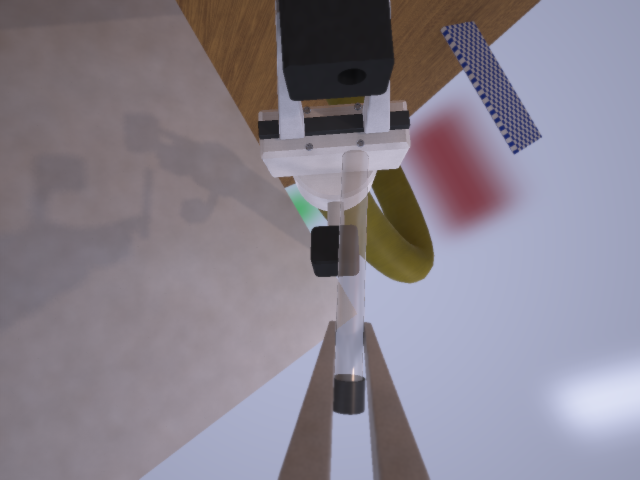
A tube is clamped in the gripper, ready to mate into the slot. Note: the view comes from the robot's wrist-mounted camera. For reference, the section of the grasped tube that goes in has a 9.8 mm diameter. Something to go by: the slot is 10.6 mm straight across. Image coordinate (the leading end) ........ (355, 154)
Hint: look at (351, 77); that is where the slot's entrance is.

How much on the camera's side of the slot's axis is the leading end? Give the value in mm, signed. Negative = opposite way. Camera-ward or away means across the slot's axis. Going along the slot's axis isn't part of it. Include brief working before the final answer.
Leading end at (355, 154), slot at (351, 77)
Gap along the axis ≈ 26.4 mm
Pushed straight in, it lands at (350, 86)
Its miss has a component of 9.6 px further from the camera
Scale that way ≈ 1.44 px/mm
Offset = 9.6 / 1.44 = 6.7 mm
So: -6.7
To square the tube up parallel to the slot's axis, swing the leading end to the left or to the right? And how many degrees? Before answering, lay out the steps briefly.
Leading end at (355, 154)
50 mm back along its center line: (351, 289)
If it were straight, that would be at (365, 289)
The difference has a component of 14.5 px to the left
At about 2.81 px/mm, that's 14.5 / 2.81 = 5.2 mm
Its rear end leans asin(5.2 / 50) = 6° that way, so its leading end points to the right
So: 6° left
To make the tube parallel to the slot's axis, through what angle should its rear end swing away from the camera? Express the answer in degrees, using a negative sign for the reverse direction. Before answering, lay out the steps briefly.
If it were straight, the tube would be seen about 71° from end-on
It's seen about 68° from end-on
Its rear end leans 71 - 68 = 3° nearer to the camera, so its leading end points further from the camera
So: 3
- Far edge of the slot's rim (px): (352, 84)
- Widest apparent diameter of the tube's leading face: 24 px
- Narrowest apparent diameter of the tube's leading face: 9 px
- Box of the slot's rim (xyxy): [337, 68, 366, 85]
